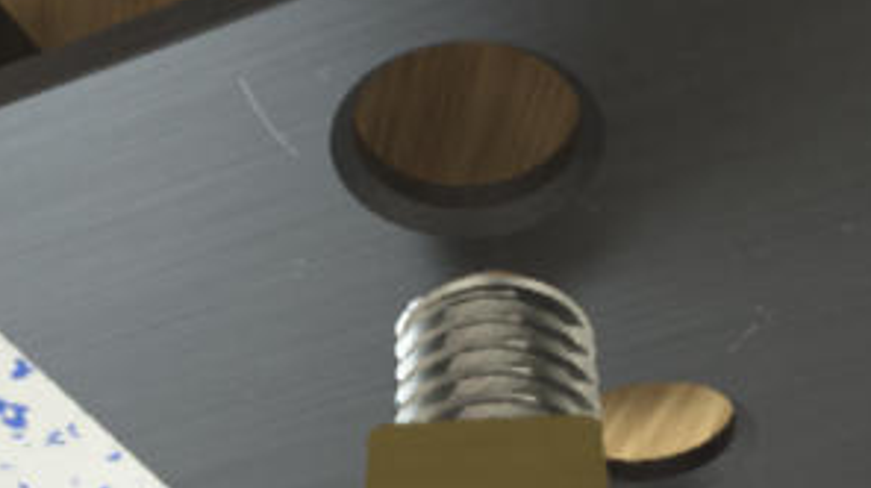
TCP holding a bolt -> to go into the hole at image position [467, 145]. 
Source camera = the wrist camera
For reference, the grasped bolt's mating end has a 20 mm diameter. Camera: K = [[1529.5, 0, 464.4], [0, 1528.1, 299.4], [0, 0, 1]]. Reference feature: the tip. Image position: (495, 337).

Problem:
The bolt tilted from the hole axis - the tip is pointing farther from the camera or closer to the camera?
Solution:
Farther

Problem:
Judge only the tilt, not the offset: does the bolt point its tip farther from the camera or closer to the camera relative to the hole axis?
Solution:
Farther

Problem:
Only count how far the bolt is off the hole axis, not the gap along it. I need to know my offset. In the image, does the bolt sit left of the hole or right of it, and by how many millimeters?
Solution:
Right of it, 2 mm

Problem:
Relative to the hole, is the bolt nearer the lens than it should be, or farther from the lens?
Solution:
Farther
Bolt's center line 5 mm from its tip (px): (496, 375)
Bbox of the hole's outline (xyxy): [351, 57, 583, 224]
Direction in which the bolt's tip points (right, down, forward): [0.00, -0.71, 0.70]
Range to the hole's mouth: 14.2 cm
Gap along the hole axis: 8 mm
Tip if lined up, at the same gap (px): (470, 207)
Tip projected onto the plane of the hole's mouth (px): (492, 278)
